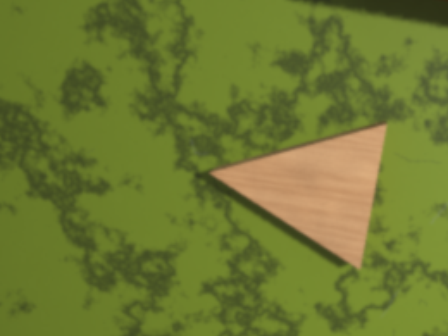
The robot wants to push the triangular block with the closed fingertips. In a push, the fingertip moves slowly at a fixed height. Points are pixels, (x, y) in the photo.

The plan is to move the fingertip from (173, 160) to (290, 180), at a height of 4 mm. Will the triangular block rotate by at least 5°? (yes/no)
no
